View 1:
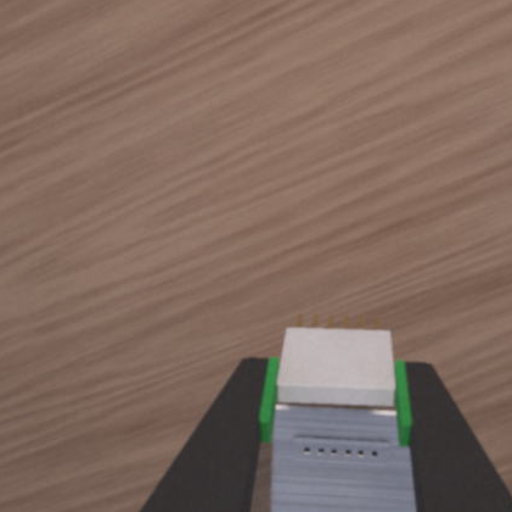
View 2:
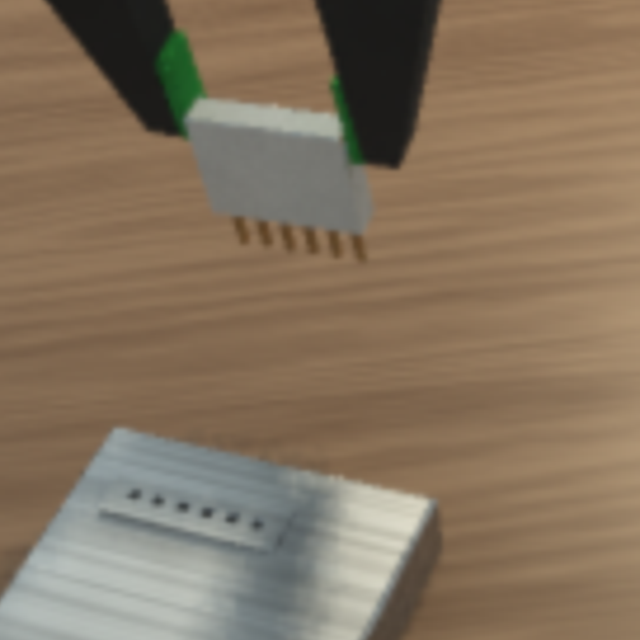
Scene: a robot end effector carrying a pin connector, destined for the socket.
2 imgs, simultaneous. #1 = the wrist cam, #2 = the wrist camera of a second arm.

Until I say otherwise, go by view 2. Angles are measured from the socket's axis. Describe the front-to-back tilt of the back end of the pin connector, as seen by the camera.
Leaning toward the camera
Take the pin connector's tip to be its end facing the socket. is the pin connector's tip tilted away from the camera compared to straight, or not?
yes
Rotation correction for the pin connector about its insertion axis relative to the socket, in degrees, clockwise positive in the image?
+2
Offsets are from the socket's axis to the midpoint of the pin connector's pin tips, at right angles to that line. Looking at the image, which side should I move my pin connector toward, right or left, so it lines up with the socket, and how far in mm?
Left, 20.2 mm
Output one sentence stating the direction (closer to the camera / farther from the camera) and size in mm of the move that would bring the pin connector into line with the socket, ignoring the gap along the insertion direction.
Move it 37.0 mm closer to the camera.
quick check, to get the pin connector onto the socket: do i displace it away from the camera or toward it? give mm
toward the camera, 37.0 mm
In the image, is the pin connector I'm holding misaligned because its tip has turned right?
Yes
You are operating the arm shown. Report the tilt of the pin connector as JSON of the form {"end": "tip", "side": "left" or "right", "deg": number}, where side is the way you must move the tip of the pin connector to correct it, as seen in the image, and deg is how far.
{"end": "tip", "side": "left", "deg": 5}
